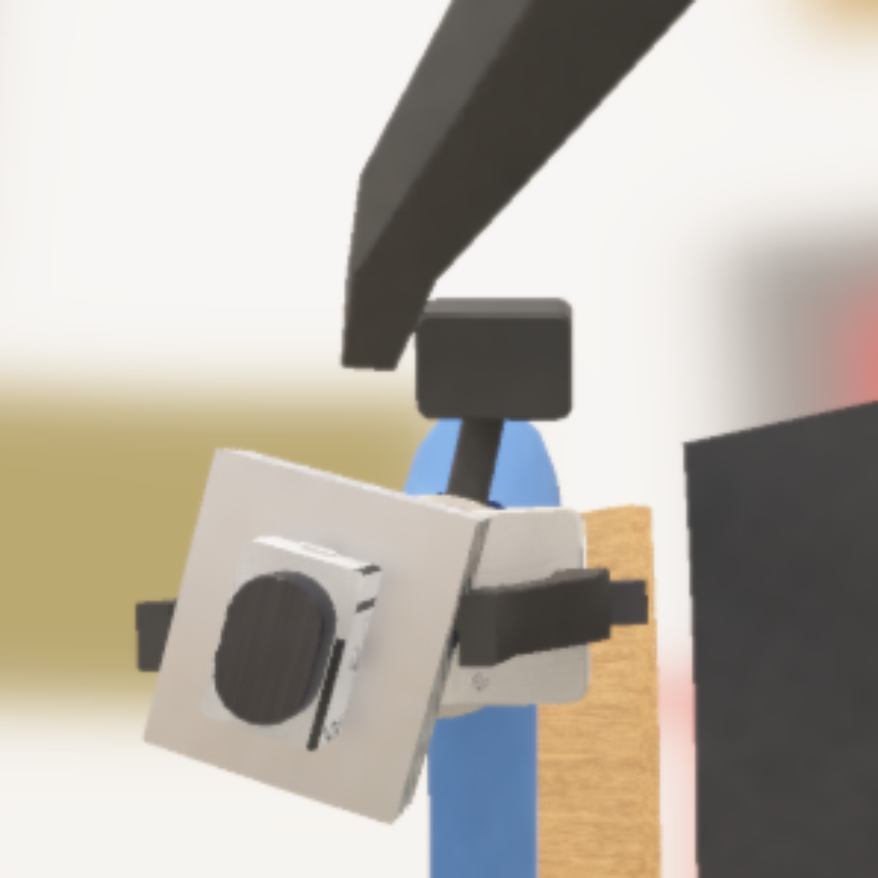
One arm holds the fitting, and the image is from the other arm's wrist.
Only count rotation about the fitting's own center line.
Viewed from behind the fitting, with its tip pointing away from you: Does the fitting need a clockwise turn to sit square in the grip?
Yes

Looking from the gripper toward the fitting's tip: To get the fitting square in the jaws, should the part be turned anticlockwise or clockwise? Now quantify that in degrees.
18 degrees clockwise

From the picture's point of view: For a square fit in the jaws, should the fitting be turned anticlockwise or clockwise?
Anticlockwise

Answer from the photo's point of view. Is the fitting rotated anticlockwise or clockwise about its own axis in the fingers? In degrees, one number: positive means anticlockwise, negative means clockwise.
-18
